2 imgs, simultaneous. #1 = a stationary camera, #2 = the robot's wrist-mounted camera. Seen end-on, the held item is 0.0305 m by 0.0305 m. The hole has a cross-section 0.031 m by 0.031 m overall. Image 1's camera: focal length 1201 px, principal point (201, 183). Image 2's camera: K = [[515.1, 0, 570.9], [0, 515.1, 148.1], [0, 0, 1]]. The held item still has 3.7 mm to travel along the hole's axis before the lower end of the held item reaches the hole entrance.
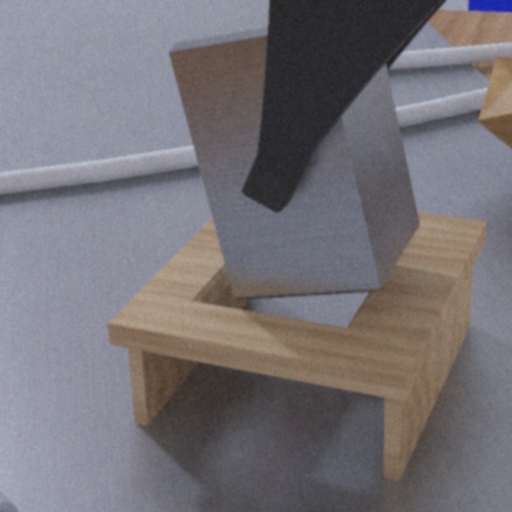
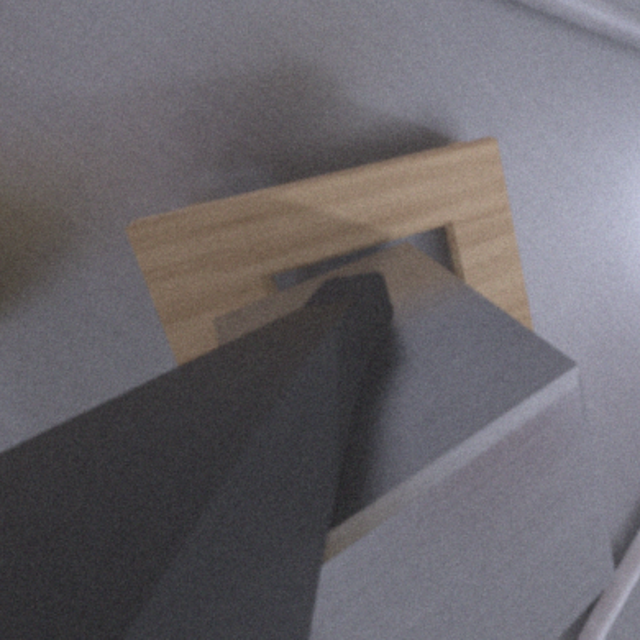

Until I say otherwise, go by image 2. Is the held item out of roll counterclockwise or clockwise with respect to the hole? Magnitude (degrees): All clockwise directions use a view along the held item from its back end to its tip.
Counterclockwise, 1°
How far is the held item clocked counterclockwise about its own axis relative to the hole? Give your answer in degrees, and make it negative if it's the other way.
1
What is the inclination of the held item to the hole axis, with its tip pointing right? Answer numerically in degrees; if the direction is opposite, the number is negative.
-13
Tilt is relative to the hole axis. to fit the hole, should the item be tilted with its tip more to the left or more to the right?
right
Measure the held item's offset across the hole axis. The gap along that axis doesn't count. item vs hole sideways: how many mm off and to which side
7.4 mm, left
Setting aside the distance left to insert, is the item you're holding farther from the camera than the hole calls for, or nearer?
Farther
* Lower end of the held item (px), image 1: (330, 265)
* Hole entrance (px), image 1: (296, 276)
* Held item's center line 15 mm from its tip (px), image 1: (314, 197)
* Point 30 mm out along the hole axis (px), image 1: (292, 141)
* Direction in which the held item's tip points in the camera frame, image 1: [0.25, 0.93, 0.28]
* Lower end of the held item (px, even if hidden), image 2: (342, 350)
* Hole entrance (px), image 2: (384, 325)
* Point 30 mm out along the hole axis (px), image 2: (405, 426)
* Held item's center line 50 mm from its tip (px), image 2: (474, 561)
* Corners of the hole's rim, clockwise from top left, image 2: (268, 279), (447, 225), (479, 364), (317, 430)
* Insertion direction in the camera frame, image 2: [-0.42, -0.15, 0.89]
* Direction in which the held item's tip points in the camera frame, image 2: [-0.61, -0.12, 0.78]
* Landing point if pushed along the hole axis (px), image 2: (341, 339)
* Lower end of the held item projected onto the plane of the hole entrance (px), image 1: (330, 281)
